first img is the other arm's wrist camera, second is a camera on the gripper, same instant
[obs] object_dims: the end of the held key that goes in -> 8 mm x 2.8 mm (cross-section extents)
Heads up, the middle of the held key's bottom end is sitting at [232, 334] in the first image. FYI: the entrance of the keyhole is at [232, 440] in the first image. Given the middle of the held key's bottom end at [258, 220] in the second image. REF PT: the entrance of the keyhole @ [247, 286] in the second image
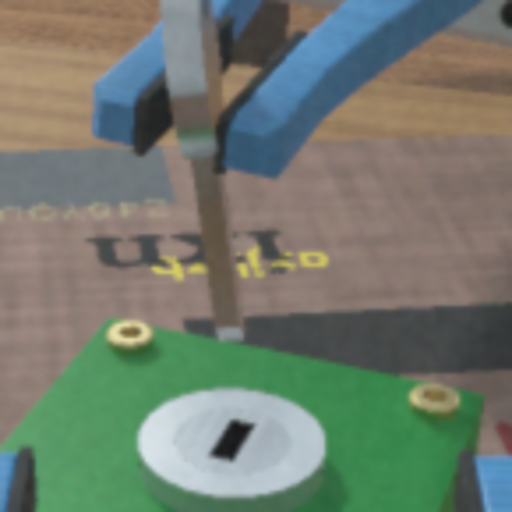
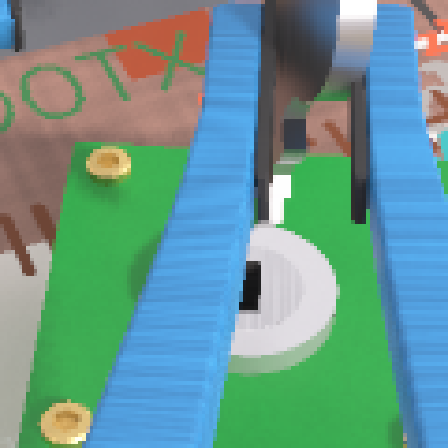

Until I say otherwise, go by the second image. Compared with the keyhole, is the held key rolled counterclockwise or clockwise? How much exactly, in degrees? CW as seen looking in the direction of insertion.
17 degrees counterclockwise

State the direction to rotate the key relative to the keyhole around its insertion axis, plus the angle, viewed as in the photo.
clockwise, 17°

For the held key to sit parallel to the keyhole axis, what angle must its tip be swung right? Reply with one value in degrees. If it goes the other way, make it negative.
9

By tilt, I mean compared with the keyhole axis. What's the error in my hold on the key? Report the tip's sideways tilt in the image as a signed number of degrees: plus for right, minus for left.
-9°

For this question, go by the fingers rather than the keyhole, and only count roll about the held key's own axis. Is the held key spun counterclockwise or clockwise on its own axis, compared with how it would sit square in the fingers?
Counterclockwise

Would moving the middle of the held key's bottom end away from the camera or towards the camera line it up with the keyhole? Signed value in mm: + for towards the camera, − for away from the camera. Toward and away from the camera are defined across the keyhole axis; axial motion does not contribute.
-2
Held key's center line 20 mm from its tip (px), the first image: [209, 171]
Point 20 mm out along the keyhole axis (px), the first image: [236, 291]
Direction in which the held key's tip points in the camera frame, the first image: [0.12, 0.86, 0.50]
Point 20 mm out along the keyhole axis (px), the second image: [253, 169]
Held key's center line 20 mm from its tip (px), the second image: [295, 93]
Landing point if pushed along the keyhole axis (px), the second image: [254, 296]
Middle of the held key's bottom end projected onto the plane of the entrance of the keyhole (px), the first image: [229, 431]

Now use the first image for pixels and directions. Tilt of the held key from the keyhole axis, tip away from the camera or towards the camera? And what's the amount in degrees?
3 degrees towards

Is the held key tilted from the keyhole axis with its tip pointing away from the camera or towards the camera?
Towards
